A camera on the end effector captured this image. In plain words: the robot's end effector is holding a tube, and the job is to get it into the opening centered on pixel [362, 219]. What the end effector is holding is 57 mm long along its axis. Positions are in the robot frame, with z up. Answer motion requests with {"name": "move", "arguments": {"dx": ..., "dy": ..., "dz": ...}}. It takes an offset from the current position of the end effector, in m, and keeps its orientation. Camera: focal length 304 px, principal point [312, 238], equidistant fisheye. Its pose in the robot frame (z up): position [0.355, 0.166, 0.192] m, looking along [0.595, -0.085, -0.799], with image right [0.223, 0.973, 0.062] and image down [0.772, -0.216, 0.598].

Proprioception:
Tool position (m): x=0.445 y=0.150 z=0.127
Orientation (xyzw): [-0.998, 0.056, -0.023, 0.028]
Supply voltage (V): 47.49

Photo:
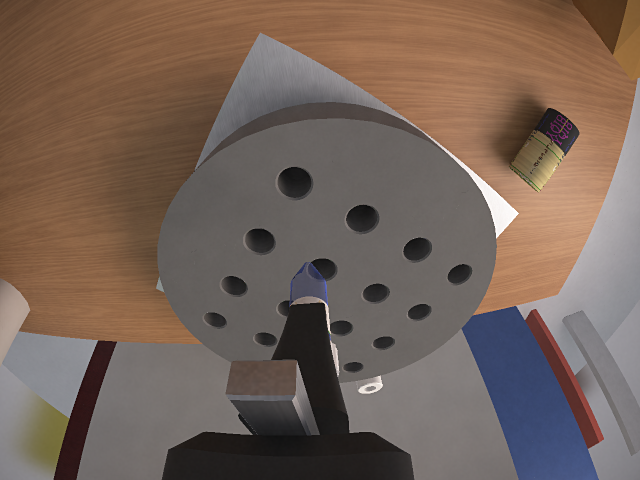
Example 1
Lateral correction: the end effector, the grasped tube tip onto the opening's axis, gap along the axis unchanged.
{"name": "move", "arguments": {"dx": 0.003, "dy": 0.029, "dz": 0.002}}
